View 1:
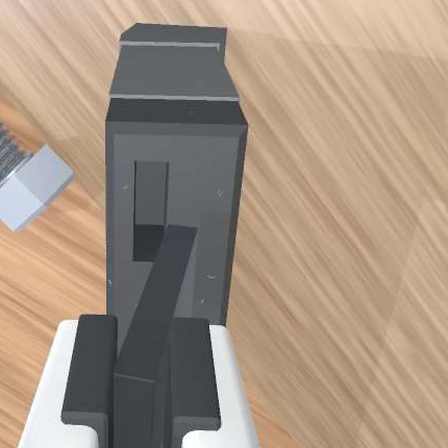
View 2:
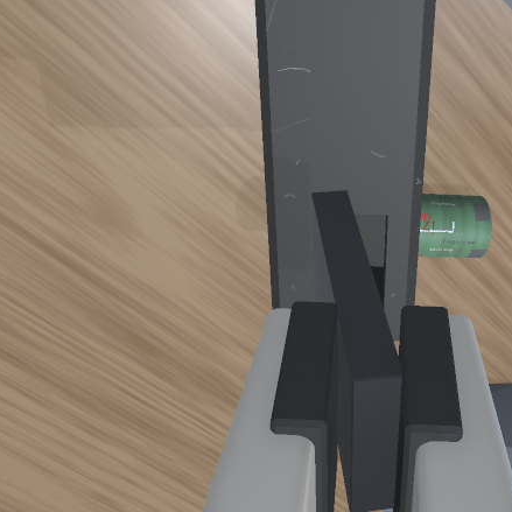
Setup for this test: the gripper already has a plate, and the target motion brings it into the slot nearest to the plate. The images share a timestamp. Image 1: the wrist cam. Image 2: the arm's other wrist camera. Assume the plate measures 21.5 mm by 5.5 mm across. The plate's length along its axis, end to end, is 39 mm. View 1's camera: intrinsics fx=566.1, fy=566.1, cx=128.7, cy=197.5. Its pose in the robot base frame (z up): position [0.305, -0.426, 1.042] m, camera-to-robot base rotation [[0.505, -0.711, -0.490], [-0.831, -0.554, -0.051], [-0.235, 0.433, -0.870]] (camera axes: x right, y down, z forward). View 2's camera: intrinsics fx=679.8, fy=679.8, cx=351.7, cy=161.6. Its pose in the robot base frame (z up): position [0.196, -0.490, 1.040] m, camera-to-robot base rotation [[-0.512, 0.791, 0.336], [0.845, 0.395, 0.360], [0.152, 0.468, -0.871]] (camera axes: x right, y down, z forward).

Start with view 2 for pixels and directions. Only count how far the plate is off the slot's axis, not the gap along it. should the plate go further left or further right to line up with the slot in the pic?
further right
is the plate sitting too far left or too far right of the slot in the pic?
too far left
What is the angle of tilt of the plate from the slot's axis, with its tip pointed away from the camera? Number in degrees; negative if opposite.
1.3
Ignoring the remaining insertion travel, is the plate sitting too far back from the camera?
No.
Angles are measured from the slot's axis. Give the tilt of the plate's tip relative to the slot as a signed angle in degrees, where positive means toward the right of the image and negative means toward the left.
-11.5°
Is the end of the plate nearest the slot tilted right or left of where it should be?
left
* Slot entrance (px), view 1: [150, 213]
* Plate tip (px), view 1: [180, 273]
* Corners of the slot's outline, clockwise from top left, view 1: [134, 160], [169, 161], [164, 262], [132, 261]
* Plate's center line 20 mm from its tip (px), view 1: [160, 341]
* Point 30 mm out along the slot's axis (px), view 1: [148, 307]
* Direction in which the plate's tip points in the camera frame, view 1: [0.24, -0.44, 0.86]
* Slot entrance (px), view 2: [367, 268]
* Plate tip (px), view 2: [329, 248]
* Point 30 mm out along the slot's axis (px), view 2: [362, 400]
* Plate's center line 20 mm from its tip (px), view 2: [348, 331]
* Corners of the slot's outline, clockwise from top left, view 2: [349, 213], [388, 215], [383, 318], [348, 316]
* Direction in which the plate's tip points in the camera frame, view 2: [-0.16, -0.46, 0.88]
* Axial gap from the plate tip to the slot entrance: 7.1 mm
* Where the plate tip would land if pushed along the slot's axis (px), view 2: [332, 224]
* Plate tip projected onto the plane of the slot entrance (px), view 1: [178, 253]
